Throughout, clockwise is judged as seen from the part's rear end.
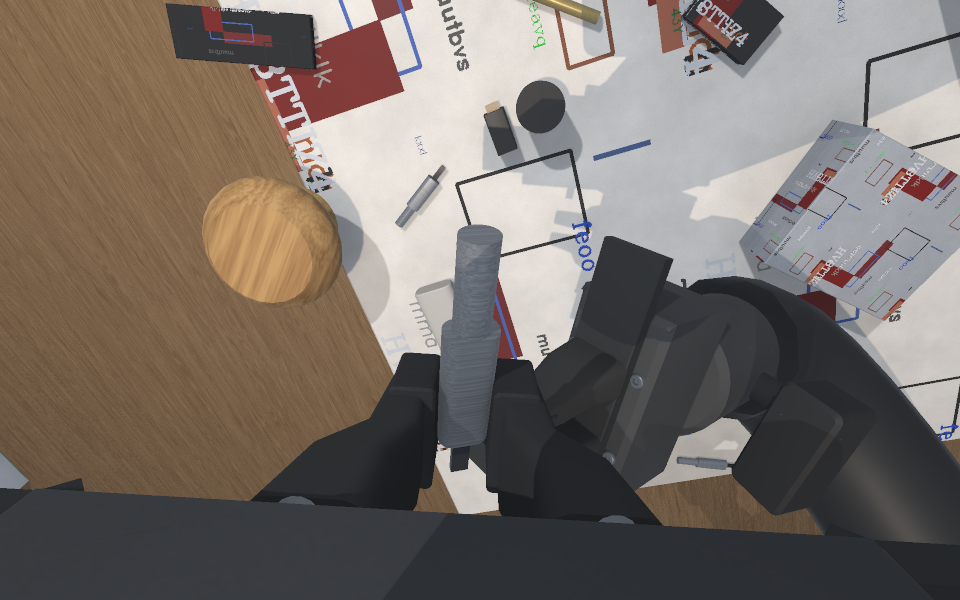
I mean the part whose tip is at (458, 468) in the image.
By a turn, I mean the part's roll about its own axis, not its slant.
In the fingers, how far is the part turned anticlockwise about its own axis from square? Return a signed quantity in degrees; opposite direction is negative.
16
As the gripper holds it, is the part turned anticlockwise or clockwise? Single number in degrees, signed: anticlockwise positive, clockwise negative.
16
